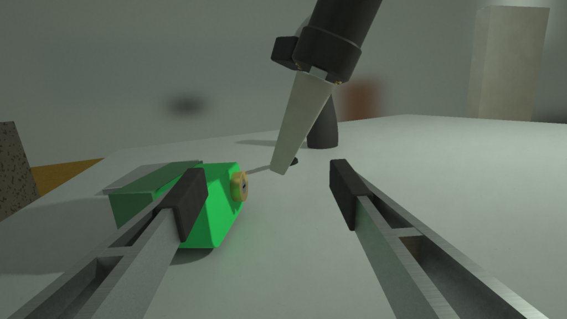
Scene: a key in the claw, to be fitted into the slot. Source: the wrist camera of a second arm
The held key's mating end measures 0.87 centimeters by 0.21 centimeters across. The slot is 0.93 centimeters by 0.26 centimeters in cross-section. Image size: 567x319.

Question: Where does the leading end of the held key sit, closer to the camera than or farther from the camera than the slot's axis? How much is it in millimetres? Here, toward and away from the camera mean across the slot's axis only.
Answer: Unclear from this view: probably between 17 mm closer and 2 mm closer. I'd look again from closer, or from another side.

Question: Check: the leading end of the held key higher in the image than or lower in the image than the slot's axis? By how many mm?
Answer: Higher, 13 mm

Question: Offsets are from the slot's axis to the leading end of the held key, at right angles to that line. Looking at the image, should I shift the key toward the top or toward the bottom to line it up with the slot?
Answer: Shift it toward the bottom of the image.

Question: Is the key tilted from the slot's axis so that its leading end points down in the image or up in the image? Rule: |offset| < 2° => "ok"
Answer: Down

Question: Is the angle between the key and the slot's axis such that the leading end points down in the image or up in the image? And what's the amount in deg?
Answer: Down, 13.8°

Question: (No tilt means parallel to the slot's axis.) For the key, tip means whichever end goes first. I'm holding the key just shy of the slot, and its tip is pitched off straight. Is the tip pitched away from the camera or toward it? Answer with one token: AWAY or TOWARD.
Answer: TOWARD

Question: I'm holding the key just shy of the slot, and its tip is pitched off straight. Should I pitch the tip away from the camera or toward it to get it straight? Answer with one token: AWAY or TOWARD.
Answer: AWAY

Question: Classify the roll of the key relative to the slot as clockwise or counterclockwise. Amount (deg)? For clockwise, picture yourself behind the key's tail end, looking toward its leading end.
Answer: Hard to tell from this view: probably between 21.0° clockwise and 32.0° counterclockwise. A closer look or another angle would help.
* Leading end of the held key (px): [245, 173]
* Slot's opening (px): [244, 186]
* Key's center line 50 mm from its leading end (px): [292, 160]
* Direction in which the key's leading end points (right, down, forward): [-0.95, 0.26, -0.15]
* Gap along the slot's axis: 3 mm
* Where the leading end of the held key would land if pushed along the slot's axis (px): [242, 173]
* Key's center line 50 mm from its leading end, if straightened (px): [295, 171]
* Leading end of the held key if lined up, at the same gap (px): [247, 186]
